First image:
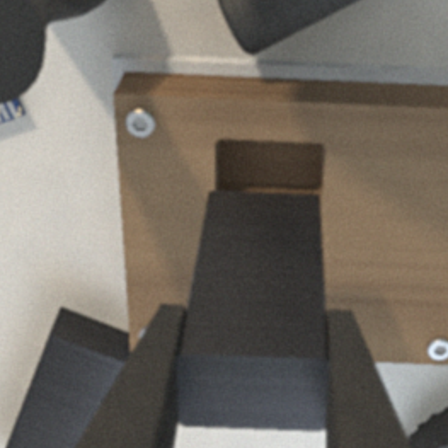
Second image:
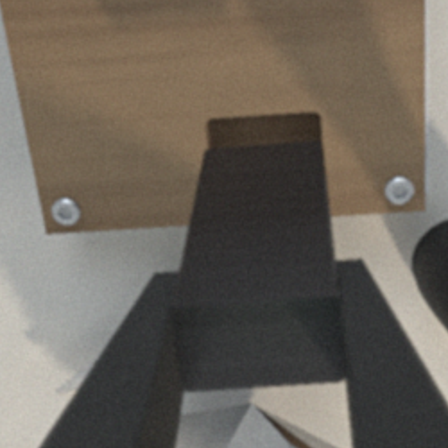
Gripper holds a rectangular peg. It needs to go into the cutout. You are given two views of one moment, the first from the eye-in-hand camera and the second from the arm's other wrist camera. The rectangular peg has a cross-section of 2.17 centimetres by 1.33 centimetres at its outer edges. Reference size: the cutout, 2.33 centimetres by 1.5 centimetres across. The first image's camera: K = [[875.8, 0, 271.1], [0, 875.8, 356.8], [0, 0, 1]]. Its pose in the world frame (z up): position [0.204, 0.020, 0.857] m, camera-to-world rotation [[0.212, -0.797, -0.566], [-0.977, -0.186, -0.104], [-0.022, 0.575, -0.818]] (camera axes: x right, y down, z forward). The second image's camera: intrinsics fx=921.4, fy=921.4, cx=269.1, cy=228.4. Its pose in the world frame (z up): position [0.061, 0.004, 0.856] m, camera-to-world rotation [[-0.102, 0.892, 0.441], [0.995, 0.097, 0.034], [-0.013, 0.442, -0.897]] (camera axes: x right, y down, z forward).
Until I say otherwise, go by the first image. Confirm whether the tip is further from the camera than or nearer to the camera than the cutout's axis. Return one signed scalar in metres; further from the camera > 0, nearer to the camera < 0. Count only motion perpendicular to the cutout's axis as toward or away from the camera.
0.0020
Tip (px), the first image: (263, 223)
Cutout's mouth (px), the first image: (269, 174)
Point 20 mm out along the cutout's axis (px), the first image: (266, 216)
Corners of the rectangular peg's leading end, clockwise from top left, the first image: (207, 190), (320, 193), (316, 255), (208, 251)
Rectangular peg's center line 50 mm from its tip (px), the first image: (253, 374)
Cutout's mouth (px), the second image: (265, 150)
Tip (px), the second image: (266, 178)
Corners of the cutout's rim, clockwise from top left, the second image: (204, 118), (321, 110), (324, 180), (211, 187)
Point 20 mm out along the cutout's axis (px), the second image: (263, 190)
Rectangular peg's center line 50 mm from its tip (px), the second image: (259, 325)
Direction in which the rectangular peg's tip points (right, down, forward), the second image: [0.01, -0.44, 0.90]
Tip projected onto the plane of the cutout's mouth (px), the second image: (267, 140)
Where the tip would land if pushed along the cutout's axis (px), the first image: (266, 182)
